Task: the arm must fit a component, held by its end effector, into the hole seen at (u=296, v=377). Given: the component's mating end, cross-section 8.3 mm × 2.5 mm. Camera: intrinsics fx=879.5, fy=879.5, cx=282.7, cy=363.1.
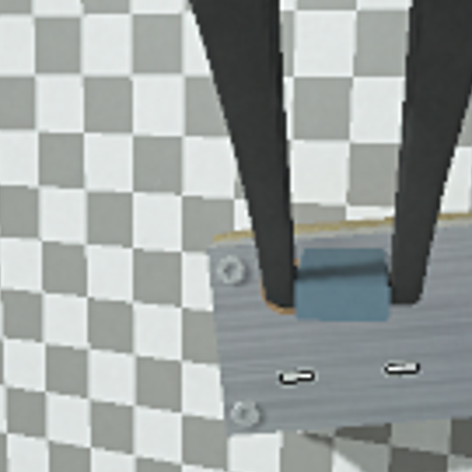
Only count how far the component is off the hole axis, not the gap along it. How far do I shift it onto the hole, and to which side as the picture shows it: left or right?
8.9 mm to the left
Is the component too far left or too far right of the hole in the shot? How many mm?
Right, 8.9 mm
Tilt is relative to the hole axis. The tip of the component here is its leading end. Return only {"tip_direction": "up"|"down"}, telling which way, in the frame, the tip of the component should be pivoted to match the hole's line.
{"tip_direction": "down"}
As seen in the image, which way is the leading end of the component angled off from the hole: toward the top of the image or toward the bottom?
top
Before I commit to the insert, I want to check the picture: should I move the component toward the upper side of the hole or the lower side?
Move it toward the lower side in the picture.
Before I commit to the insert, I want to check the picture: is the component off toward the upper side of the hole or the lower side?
It's off toward the upper side in the picture.
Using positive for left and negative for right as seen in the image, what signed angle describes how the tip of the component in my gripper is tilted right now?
-3°
